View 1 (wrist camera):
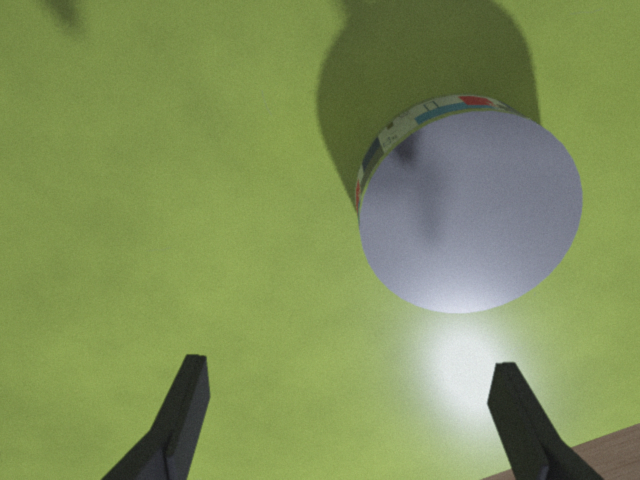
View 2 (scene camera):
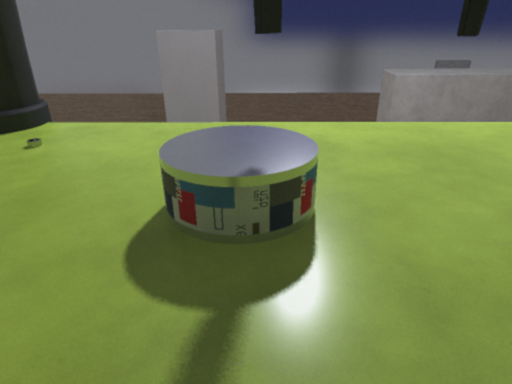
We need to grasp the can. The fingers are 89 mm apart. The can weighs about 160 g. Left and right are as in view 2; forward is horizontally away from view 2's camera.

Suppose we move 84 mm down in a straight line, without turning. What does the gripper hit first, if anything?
The can
